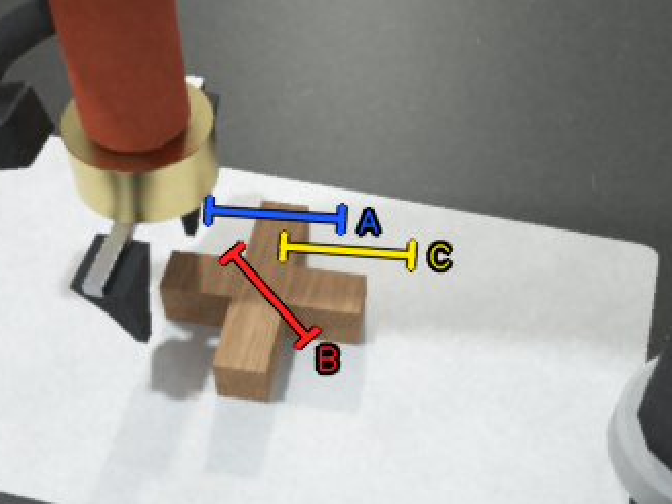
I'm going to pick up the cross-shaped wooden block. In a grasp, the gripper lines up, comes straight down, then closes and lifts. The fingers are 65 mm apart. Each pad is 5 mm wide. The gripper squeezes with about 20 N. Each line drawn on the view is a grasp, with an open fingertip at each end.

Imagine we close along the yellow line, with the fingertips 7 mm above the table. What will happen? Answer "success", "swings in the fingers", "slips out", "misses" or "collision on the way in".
collision on the way in
